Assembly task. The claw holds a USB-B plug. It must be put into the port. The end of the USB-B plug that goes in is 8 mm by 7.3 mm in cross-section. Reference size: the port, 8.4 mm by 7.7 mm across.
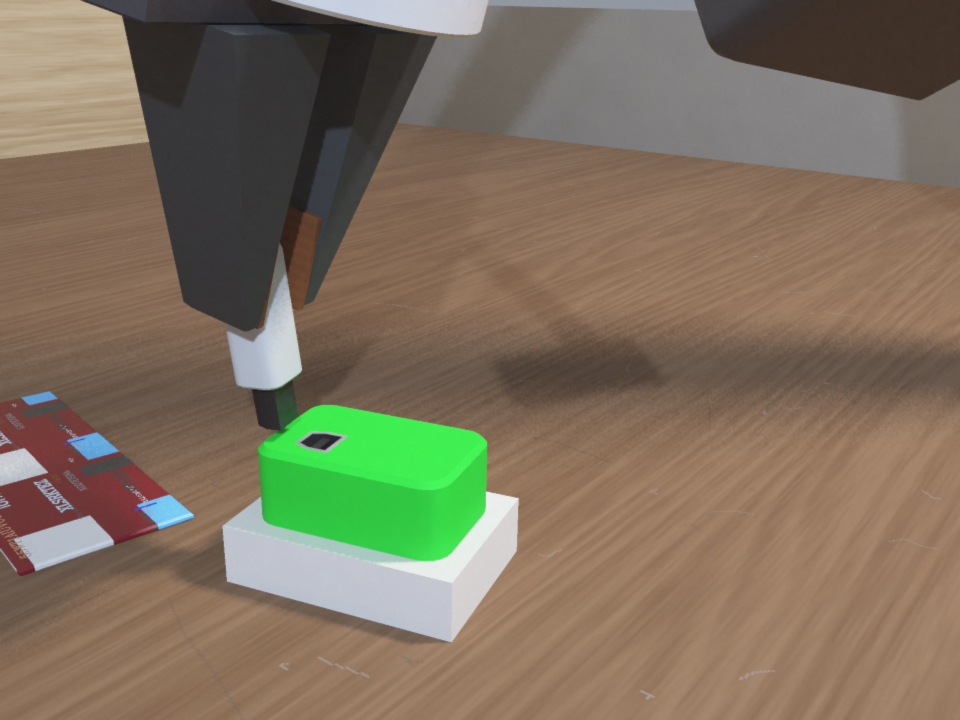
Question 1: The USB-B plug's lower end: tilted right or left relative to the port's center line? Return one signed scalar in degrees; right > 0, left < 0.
6

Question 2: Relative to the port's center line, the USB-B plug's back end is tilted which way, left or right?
Left

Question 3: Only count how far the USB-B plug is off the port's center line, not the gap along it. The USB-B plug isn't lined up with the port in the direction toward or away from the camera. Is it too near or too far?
Too far

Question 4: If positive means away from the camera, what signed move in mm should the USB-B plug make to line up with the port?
-6.2 mm

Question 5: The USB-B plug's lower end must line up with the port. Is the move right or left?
Right
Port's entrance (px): (320, 440)
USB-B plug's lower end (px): (277, 422)
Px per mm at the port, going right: 4.2
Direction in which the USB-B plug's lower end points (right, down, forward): [0.08, 0.92, 0.38]
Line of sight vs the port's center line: 65°
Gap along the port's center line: 2.7 mm
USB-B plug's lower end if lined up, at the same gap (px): (319, 430)
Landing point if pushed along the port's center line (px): (278, 432)
